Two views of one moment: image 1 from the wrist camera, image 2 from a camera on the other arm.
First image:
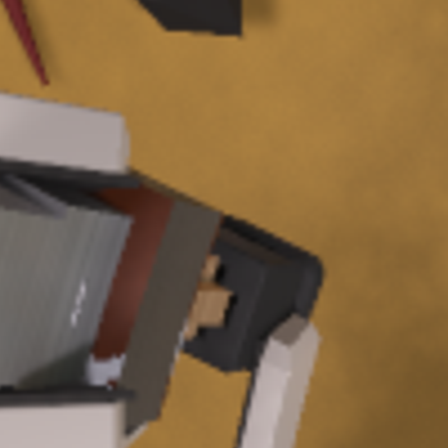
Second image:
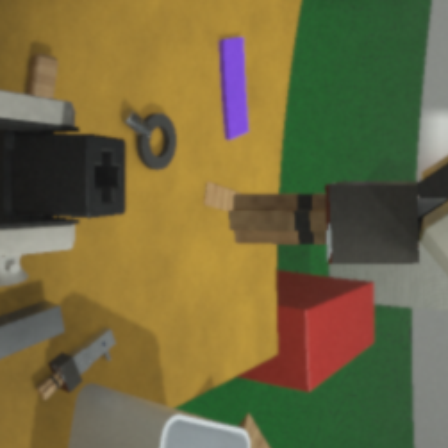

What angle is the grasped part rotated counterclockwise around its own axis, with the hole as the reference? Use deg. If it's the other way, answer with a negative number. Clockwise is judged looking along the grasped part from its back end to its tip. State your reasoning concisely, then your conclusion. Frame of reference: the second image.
Across its tip, its midline runs from x=235, y=193 to x=237, y=241
Matched to the hole, that would run from x=235, y=193 to x=237, y=242
So it's rolled about 1° counterclockwise
=> 1

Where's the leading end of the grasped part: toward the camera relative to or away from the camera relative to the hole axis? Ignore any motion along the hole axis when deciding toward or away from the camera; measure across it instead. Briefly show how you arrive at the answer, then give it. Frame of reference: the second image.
The second image: tip at x=236, y=217, hole at x=108, y=176
The first image: tip at x=193, y=291, hole at x=200, y=295
Let g be the gap along the axis, d the offset away from the second image's camera, and s the offset downward in the second image
s ≈ 5.9 mm
In the second image it looks 20.2 mm out along the axis: 0.83 g + 0.55 d - 0.02 s = 20.2
In the first image it looks -0.3 mm across the axis (down is positive): -0.91 d + 0.4 s = -0.3
Solving: g = 22.5 mm, d = 2.9 mm
=> away

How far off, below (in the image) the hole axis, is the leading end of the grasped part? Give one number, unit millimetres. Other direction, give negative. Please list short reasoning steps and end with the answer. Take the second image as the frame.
Tip at x=236, y=217, hole at x=108, y=176
Gap along the axis ≈ 22.4 mm
Pushed straight in, it lands at x=117, y=214
Its miss has a component of 37.6 px down in the image
Scale that way ≈ 6.4 px/mm
Offset = 37.6 / 6.4 = 5.9 mm
=> 5.9
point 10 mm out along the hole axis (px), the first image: x=171, y=294
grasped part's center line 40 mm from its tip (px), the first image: x=8, y=283
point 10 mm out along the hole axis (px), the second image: x=158, y=177
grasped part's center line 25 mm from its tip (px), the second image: x=394, y=218
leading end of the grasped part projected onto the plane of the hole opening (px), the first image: x=256, y=294
